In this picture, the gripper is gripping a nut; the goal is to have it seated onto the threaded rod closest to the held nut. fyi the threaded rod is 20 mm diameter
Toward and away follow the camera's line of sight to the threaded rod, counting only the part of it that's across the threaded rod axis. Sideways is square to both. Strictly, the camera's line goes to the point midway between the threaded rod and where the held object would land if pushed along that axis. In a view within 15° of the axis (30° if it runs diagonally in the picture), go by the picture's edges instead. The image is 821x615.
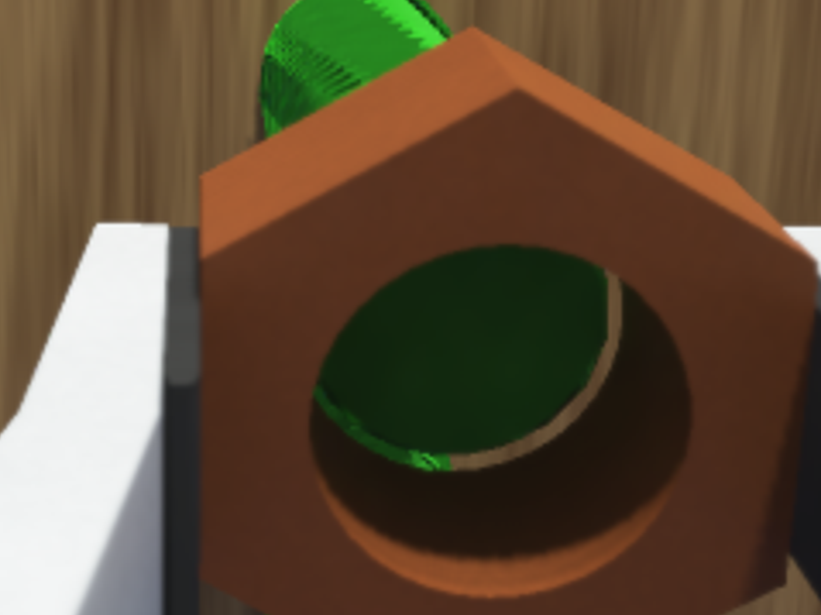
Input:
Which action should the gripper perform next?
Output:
It's lined up and straight, so guide it straight on.
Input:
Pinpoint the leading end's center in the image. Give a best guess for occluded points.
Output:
(457, 319)
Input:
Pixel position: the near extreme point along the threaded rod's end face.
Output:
(402, 187)
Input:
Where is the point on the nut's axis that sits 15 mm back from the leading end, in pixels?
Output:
(493, 411)
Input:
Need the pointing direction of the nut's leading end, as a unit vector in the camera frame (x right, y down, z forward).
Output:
[0.03, -0.29, 0.96]
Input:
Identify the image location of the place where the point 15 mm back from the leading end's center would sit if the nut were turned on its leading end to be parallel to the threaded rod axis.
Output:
(494, 410)
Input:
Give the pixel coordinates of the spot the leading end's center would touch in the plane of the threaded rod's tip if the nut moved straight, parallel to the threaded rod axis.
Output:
(456, 318)
